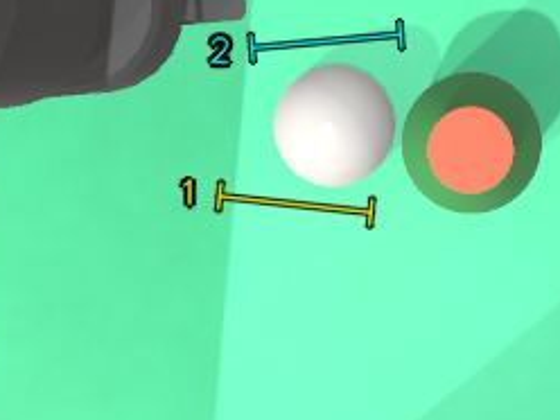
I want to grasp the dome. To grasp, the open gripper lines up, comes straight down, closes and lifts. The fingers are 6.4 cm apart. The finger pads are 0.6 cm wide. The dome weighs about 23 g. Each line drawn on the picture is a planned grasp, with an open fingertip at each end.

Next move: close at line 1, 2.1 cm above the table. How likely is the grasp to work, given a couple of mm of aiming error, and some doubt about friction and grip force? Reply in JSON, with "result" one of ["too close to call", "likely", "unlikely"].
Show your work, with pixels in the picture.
Open fingertips: [219, 196] and [370, 212]
Way in: clear.
Between the pads: nothing. They close 1.5 cm to the side of it.
Answer: {"result": "unlikely"}
